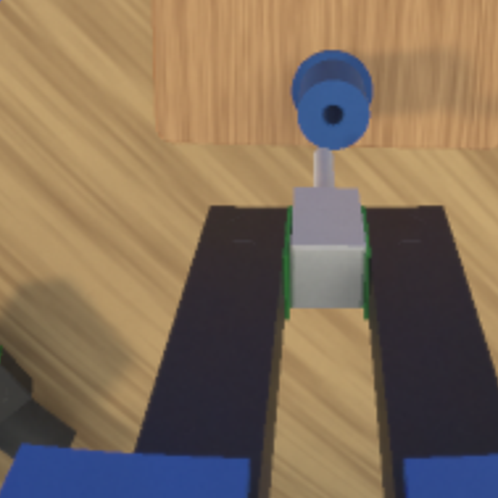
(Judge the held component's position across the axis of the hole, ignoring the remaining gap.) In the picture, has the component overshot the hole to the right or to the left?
It has overshot to the left.
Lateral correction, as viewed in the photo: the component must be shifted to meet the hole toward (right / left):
Right
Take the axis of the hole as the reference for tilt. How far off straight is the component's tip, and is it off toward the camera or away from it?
3°, toward the camera
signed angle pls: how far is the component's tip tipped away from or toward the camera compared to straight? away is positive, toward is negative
-3°
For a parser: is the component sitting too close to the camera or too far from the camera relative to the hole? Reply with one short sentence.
It is too far from the camera.
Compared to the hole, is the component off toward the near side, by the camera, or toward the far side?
Toward the far side, 7.3 mm.
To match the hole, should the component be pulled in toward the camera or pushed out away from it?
Pulled in
